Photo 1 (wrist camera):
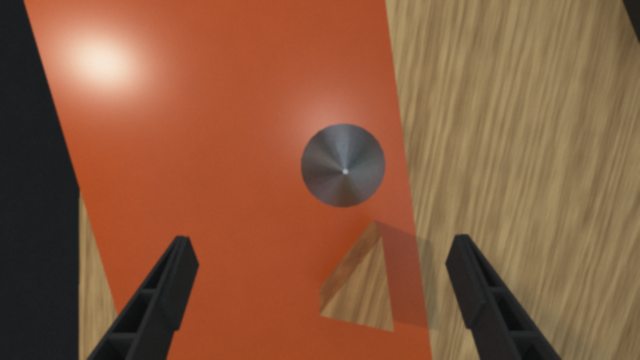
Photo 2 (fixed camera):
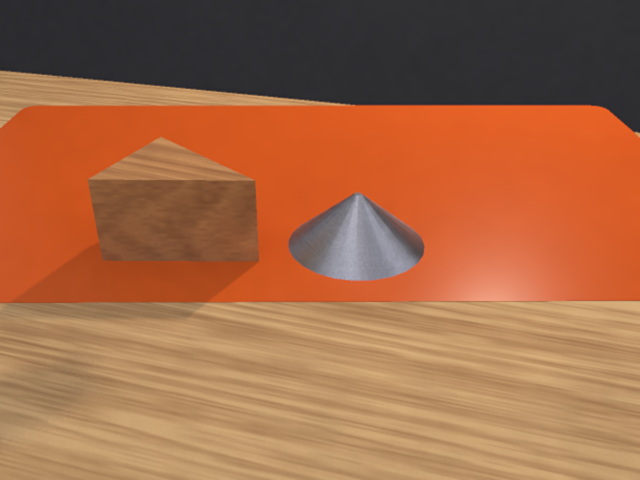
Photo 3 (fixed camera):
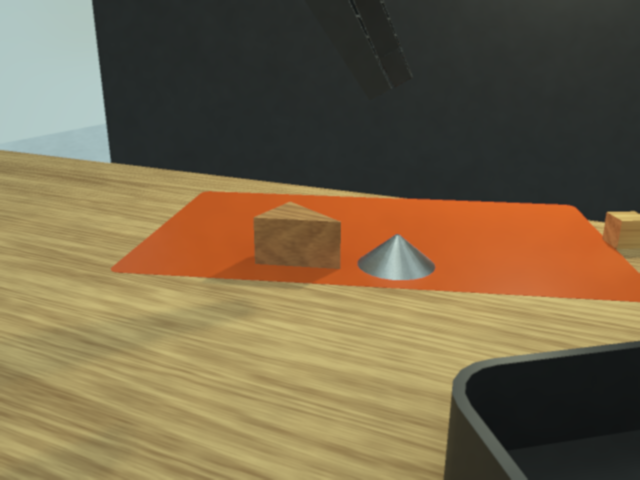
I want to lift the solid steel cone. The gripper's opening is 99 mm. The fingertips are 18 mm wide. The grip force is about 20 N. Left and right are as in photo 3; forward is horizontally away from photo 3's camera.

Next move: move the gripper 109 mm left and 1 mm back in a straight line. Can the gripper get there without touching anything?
Yes
